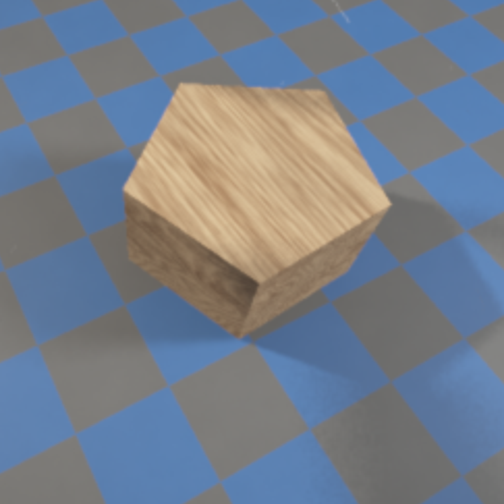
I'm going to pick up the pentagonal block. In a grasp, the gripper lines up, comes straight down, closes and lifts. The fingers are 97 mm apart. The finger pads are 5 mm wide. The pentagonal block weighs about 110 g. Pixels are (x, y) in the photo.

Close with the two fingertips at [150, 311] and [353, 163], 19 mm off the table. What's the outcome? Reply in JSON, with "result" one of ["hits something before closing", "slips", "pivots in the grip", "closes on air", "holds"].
{"result": "holds"}
